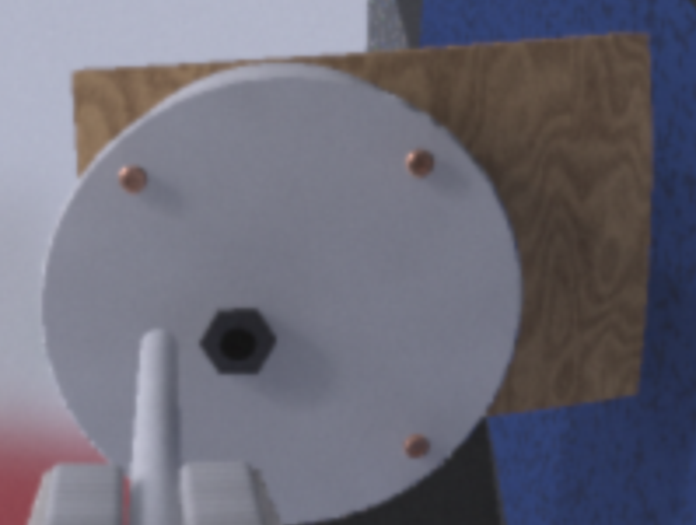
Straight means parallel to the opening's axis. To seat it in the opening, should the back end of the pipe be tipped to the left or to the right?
left
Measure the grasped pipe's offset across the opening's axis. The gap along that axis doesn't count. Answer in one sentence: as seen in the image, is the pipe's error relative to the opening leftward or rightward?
Its error is leftward.
